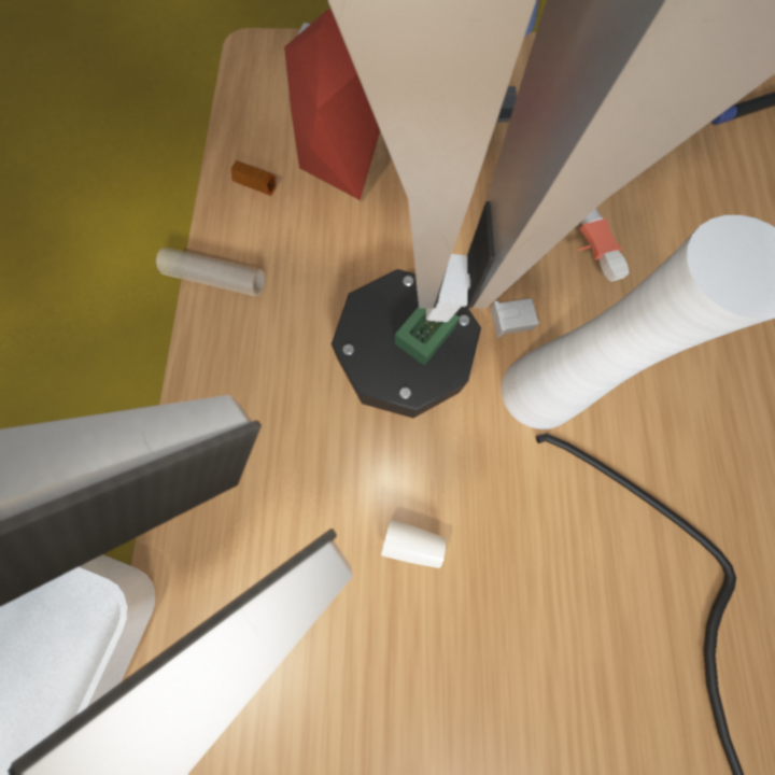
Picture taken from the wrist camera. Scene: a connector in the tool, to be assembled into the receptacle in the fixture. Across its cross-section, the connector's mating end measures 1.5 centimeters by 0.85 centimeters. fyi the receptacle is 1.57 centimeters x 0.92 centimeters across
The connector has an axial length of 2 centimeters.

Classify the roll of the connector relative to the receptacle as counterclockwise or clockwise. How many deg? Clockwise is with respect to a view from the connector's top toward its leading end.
counterclockwise, 37 degrees
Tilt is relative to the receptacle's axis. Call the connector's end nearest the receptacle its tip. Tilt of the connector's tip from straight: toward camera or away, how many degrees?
Away, 3°
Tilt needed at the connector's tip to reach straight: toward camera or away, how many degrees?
Toward, 3°
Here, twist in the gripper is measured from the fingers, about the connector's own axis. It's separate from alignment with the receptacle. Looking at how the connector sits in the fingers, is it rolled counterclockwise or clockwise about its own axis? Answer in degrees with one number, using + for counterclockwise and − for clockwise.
-2
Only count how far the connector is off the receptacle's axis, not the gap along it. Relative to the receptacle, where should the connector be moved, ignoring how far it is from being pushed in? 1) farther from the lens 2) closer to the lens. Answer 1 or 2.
1
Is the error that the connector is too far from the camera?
No
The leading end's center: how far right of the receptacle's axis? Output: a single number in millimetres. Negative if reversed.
1
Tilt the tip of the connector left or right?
Right
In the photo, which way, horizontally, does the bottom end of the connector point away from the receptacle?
Left
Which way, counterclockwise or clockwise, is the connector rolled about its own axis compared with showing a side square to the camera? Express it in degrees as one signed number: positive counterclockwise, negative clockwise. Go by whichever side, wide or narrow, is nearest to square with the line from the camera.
31
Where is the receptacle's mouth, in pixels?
(427, 325)
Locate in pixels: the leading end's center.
(437, 301)
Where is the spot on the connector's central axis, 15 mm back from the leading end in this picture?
(449, 284)
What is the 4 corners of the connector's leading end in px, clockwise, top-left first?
(426, 281), (449, 283), (448, 322), (425, 320)
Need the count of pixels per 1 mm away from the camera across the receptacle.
2.1
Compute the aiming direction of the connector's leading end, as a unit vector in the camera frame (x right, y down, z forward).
[-0.12, 0.15, 0.98]
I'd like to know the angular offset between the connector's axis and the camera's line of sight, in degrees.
26 degrees
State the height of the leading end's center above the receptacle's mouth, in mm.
25 mm
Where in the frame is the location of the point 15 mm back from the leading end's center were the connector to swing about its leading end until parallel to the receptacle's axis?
(443, 280)
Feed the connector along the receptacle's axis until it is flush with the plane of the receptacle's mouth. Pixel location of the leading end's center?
(430, 328)
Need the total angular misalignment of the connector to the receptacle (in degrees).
9 degrees
